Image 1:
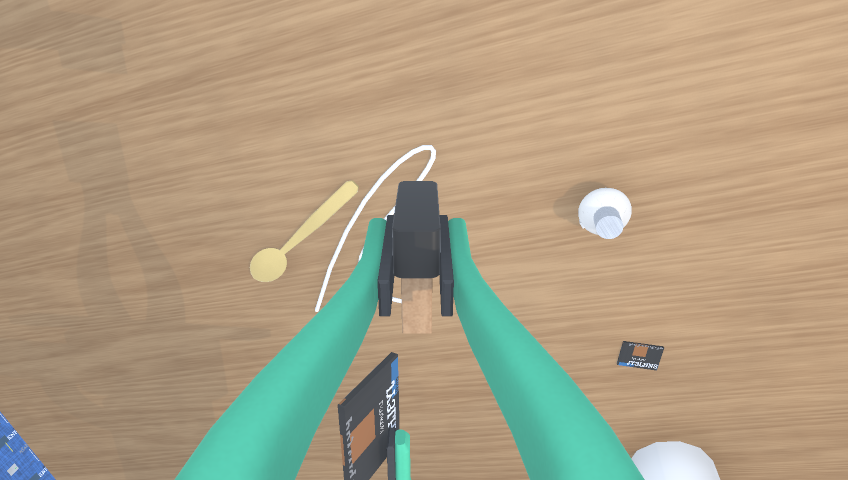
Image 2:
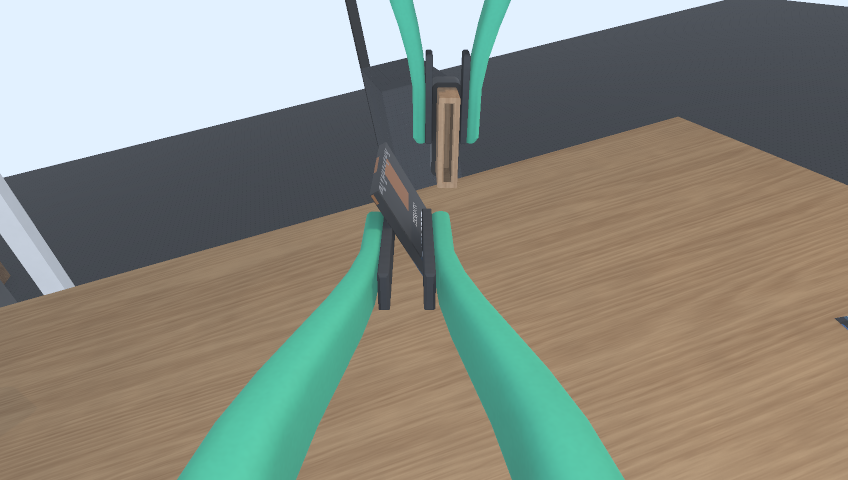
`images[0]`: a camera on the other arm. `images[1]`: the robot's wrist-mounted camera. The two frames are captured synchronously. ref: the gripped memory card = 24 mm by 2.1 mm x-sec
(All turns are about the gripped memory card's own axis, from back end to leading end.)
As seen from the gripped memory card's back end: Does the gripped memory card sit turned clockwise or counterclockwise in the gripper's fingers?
counterclockwise

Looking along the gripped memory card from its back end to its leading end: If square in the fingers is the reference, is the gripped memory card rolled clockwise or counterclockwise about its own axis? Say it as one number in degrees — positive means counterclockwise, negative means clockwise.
29
